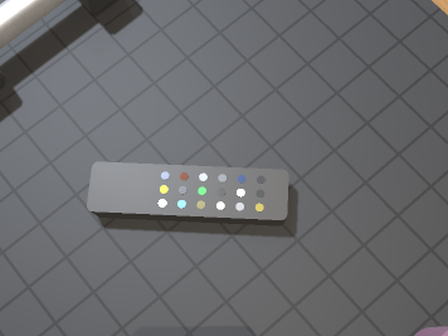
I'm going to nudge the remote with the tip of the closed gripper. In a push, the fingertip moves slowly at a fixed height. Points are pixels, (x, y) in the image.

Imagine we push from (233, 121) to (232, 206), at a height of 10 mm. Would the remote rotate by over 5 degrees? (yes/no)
yes
